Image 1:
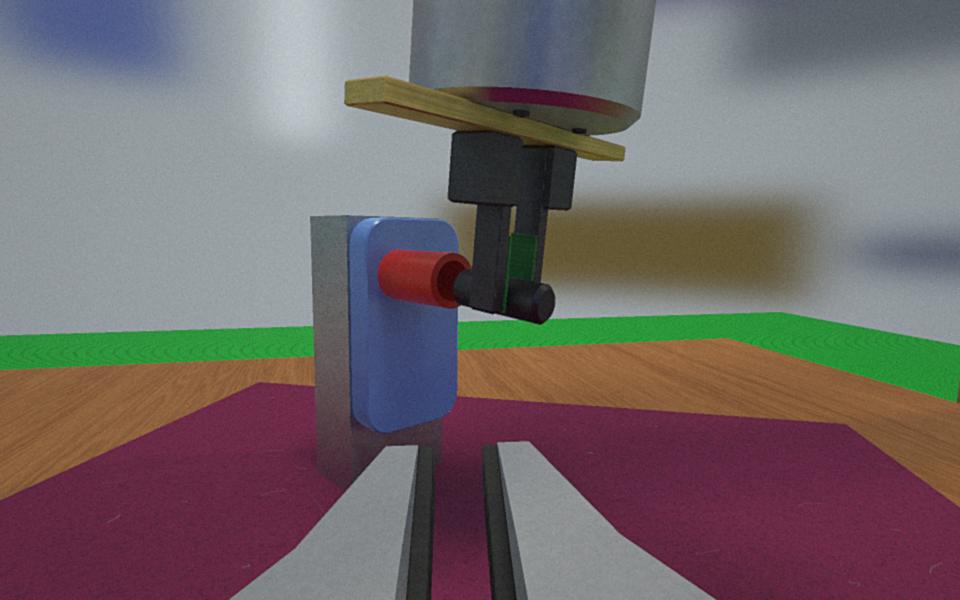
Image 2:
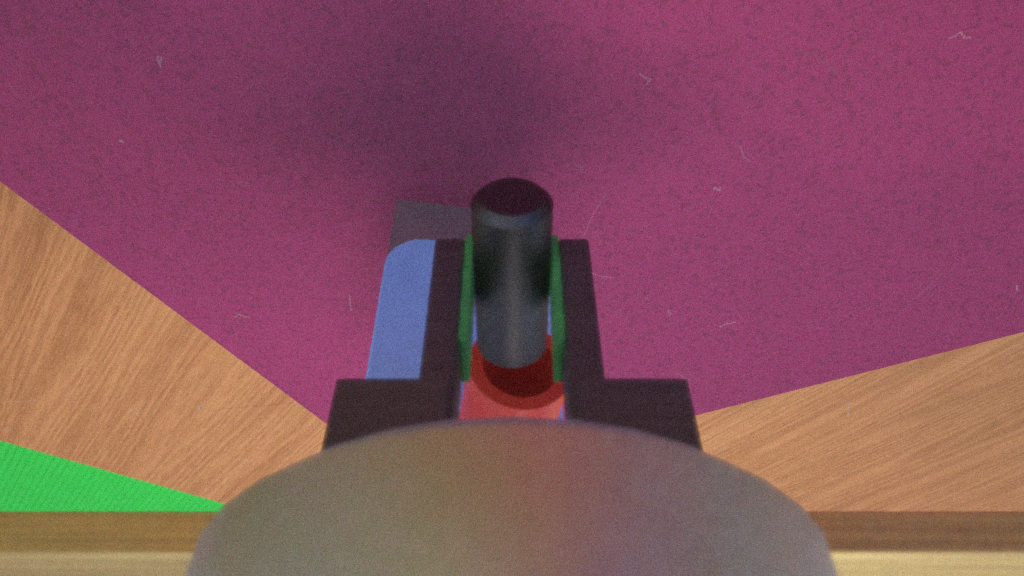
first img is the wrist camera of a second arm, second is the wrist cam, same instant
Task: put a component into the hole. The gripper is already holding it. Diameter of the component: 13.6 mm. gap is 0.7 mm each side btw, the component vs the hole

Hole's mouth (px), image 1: [452, 280]
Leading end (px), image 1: [462, 286]
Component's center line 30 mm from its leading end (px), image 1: [531, 301]
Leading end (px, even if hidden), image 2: [512, 346]
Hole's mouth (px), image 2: [520, 365]
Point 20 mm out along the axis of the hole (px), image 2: [537, 299]
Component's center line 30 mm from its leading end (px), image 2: [512, 225]
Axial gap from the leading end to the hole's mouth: 3.1 mm
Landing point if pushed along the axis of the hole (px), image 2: [509, 355]
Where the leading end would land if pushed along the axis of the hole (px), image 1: [457, 286]

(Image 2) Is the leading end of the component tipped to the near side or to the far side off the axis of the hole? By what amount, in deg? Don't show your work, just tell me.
Near side, 4°

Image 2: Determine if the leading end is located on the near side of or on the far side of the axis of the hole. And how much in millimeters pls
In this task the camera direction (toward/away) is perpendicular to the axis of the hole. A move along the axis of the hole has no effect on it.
Far side, 1.6 mm

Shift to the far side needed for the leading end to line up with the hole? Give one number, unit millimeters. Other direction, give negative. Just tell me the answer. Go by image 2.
-1.6

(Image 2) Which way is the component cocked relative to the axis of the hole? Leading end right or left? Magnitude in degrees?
Right, 9°

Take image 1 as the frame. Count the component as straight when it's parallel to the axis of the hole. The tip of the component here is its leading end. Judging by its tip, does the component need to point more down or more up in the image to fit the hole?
down

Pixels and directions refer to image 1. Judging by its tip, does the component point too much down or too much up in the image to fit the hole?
up

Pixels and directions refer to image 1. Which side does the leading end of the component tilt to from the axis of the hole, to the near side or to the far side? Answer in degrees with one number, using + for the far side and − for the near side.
-9

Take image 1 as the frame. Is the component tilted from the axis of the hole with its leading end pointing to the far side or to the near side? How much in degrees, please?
Near side, 9°

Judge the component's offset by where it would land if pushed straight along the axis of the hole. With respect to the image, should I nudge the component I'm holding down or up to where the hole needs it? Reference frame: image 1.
up

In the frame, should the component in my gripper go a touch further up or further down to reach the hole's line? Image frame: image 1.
up
